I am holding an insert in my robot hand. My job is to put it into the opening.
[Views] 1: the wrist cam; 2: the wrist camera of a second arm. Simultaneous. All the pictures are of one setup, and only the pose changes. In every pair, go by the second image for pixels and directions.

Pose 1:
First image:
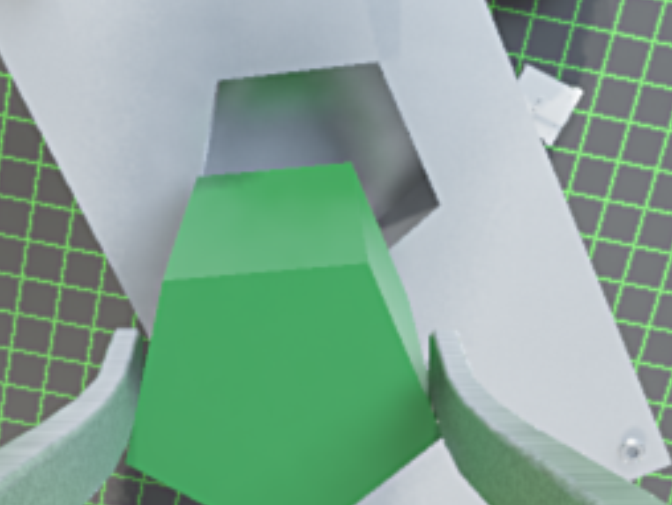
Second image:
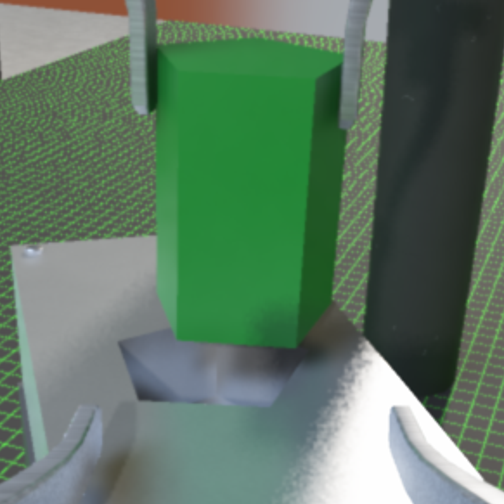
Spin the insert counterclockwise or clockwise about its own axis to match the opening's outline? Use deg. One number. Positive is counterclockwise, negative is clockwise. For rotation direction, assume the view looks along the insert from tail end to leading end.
+1
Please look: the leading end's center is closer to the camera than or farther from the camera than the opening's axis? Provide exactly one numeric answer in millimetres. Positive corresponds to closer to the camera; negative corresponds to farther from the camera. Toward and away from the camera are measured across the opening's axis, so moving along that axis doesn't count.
-12.6
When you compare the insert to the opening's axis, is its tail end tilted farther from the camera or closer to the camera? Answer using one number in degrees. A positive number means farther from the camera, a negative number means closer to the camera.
0
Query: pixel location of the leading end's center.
(241, 309)
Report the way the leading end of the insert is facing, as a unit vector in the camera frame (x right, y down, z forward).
[-0.04, 0.87, 0.49]
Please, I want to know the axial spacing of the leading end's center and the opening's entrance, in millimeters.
5.7 mm

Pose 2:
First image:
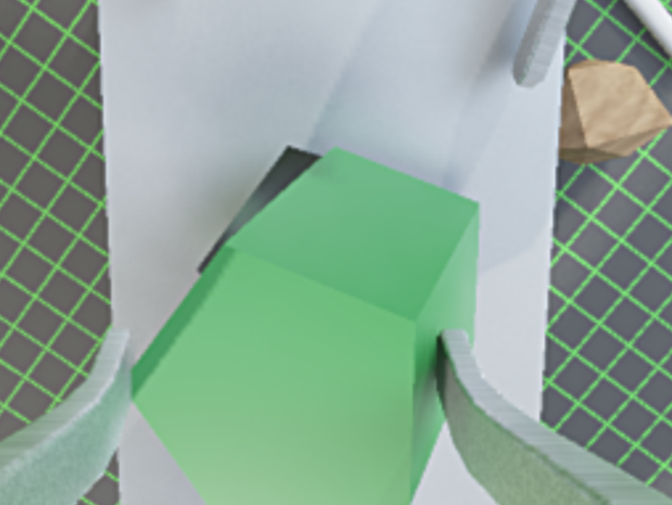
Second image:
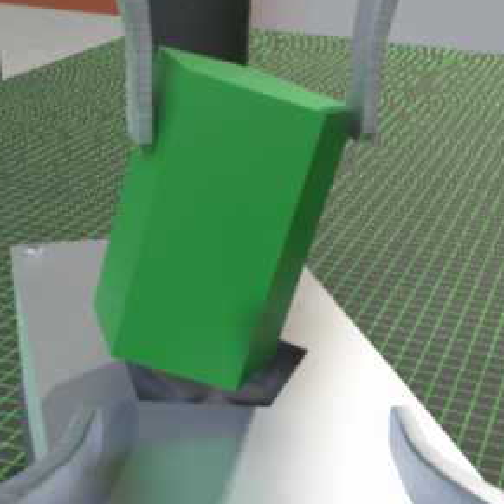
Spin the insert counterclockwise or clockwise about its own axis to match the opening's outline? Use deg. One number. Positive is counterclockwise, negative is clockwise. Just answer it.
0
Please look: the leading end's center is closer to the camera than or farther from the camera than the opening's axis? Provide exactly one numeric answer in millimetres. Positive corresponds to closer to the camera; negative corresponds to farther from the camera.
+3.3
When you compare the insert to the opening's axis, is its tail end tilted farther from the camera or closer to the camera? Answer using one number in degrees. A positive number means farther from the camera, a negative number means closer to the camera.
+6
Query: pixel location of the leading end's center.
(180, 342)
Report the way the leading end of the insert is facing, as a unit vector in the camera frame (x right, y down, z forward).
[-0.29, 0.88, 0.38]
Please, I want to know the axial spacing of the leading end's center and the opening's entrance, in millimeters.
5.8 mm
